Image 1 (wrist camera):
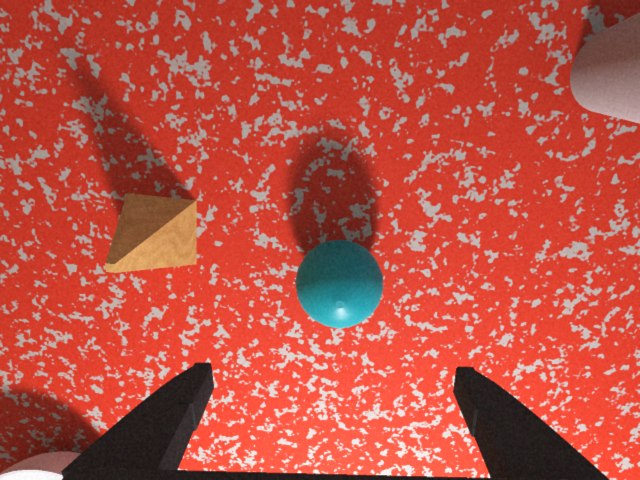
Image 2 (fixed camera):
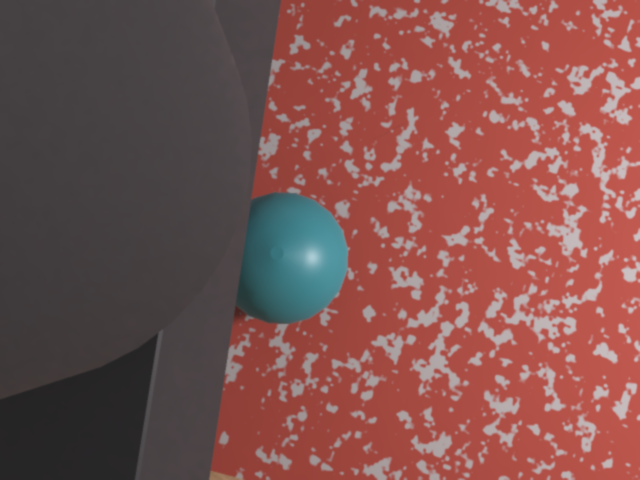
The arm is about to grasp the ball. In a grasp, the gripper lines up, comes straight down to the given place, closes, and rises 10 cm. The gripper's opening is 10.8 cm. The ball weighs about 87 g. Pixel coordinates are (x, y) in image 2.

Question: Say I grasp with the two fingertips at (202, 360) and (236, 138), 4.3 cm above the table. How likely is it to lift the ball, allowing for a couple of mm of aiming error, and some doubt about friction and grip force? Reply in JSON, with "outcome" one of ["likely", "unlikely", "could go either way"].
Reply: {"outcome": "unlikely"}
